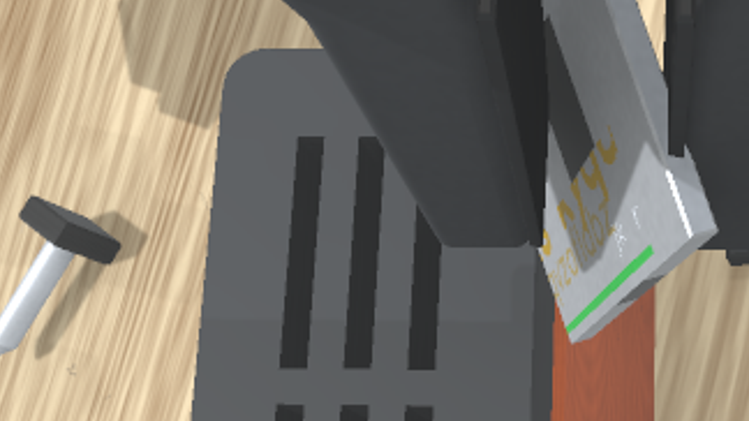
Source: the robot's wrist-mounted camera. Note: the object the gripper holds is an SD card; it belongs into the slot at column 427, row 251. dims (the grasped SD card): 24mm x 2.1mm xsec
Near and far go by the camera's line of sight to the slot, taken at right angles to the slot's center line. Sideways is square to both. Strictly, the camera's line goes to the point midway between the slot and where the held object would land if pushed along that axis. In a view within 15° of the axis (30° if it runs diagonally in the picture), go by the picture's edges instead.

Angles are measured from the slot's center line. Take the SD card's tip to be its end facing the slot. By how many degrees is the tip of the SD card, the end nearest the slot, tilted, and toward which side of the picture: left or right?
15° to the left
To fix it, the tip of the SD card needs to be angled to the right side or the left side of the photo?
It needs to be angled to the right side.
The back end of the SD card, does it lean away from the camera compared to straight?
No
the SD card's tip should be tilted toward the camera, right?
yes
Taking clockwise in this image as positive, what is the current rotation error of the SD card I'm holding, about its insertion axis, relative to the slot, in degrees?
-21°
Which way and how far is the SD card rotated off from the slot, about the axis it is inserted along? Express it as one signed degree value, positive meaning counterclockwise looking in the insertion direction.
+21°
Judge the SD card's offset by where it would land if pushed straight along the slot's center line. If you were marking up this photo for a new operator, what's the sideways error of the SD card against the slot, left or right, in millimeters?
Right, 11.2 mm
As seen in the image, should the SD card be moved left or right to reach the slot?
Left
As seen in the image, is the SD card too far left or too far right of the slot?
Too far right
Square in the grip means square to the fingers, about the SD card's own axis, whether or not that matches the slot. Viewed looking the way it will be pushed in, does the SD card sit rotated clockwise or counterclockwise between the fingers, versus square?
counterclockwise
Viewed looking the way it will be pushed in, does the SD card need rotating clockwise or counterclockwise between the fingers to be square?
clockwise
